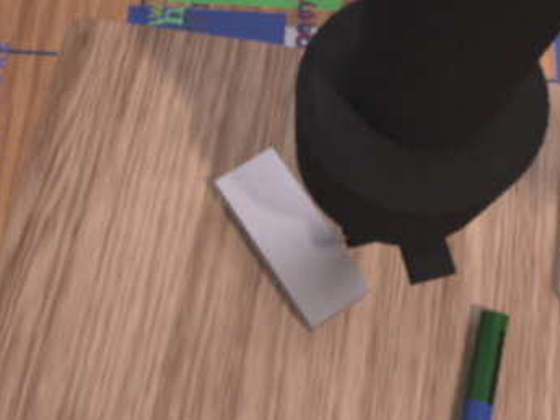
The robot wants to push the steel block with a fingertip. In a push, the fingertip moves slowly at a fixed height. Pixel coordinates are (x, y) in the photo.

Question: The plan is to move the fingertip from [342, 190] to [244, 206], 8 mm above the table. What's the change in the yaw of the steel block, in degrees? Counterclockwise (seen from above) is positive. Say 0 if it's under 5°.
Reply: 36
